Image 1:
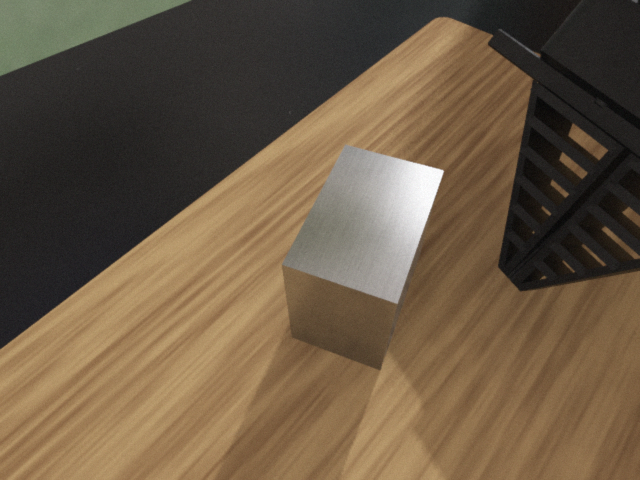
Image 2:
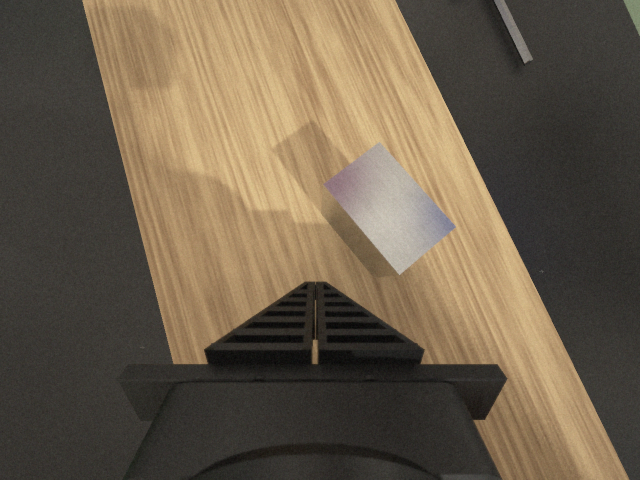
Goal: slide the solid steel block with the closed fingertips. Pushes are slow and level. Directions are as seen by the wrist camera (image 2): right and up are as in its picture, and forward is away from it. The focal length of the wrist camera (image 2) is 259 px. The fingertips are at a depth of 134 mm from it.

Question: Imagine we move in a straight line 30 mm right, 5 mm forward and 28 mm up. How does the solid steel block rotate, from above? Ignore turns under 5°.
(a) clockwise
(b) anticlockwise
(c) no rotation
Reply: b

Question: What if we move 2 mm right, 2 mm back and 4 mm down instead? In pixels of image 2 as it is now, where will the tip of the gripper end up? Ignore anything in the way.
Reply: [318, 300]

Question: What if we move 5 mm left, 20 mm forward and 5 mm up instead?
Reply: [307, 274]

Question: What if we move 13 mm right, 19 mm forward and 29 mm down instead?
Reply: [337, 333]

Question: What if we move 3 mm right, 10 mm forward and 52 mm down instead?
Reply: [321, 380]

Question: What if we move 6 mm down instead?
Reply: [315, 303]

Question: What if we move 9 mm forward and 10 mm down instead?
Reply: [315, 305]
